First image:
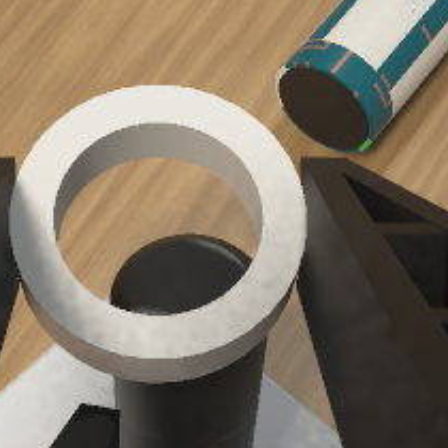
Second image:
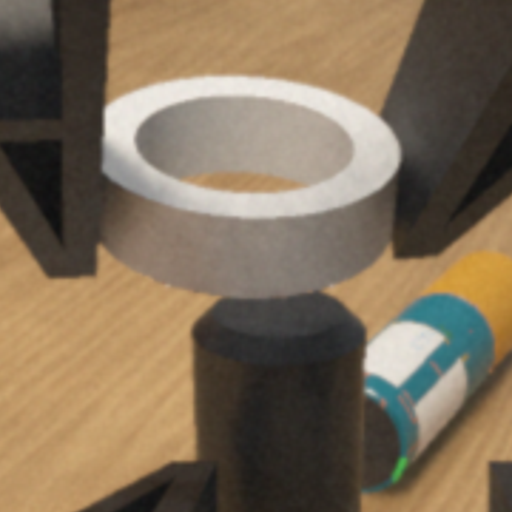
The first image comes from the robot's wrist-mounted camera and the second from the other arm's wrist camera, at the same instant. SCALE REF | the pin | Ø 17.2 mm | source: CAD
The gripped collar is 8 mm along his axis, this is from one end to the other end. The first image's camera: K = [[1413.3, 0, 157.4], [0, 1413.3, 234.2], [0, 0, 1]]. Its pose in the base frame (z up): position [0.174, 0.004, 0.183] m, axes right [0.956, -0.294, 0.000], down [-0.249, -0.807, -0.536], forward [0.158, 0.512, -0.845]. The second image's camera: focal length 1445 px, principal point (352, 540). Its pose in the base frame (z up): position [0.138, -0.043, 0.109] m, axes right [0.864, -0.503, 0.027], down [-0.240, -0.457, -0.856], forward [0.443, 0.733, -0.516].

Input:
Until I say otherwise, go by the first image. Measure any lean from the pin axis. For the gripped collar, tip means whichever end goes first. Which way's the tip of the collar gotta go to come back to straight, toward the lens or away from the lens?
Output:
Toward

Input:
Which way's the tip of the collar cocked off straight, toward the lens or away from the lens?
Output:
Away
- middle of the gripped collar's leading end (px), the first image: (157, 247)
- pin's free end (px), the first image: (190, 292)
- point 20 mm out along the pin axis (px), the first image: (195, 184)
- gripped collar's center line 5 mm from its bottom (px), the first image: (157, 228)
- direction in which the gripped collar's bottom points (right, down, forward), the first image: [-0.01, 0.38, 0.92]
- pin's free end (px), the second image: (279, 310)
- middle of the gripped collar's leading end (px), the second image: (242, 220)
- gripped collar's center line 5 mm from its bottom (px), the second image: (244, 171)
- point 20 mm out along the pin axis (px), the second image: (279, 101)
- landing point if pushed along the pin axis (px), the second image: (243, 312)
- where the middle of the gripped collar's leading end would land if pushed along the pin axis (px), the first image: (157, 293)
